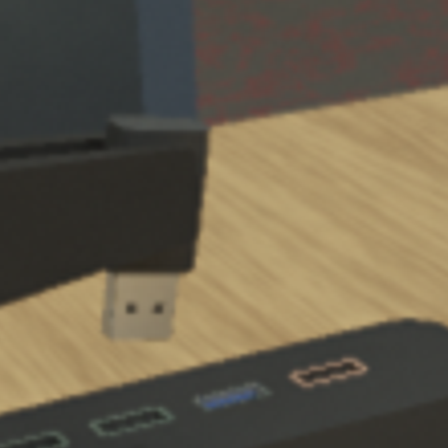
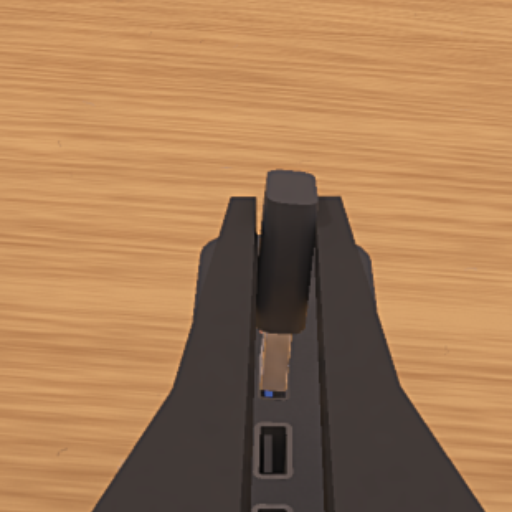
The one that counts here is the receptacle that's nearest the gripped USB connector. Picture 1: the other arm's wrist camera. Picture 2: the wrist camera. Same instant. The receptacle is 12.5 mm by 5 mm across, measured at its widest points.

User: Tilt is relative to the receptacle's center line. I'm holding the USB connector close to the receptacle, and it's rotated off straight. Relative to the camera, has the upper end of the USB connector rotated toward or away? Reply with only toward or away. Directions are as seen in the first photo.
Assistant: away
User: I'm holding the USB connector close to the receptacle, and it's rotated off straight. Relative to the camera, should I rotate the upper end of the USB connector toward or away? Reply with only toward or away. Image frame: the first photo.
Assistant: toward
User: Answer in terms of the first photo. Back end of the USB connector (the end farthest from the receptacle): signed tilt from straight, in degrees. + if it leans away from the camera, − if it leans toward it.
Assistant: 2°
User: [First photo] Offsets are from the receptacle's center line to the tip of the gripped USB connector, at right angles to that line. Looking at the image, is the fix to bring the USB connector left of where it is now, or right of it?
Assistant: The fix is to bring it left.
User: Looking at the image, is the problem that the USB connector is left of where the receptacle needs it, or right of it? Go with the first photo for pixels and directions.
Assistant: It's right of it.
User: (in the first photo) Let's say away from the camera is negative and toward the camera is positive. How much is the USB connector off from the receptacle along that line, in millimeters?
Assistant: -1.7 mm
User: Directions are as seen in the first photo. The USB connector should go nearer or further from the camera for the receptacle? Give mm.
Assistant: Nearer, 1.7 mm.
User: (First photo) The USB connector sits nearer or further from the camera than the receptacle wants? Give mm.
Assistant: Further, 1.7 mm.
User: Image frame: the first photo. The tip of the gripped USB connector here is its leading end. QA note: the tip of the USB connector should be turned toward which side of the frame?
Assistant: Right
